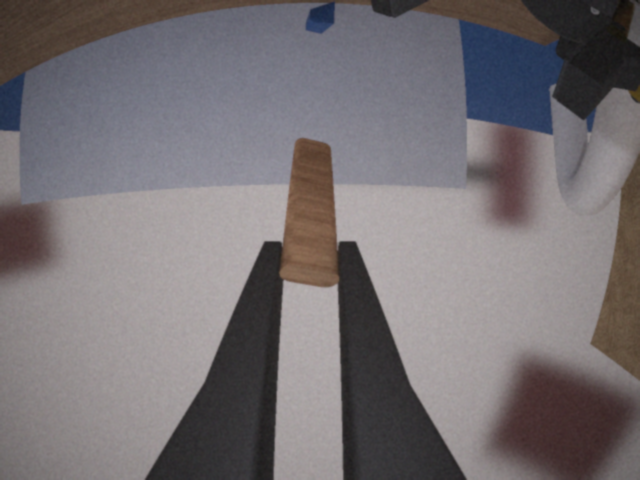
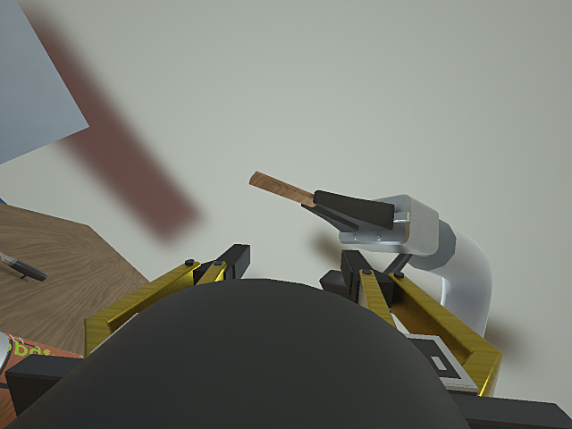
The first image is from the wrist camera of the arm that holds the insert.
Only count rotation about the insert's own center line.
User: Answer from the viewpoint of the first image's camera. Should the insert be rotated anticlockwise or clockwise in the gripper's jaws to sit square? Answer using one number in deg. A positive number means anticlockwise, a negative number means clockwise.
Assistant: 16
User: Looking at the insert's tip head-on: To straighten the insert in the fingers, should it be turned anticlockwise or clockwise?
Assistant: clockwise
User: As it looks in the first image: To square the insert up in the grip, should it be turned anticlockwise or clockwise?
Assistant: anticlockwise
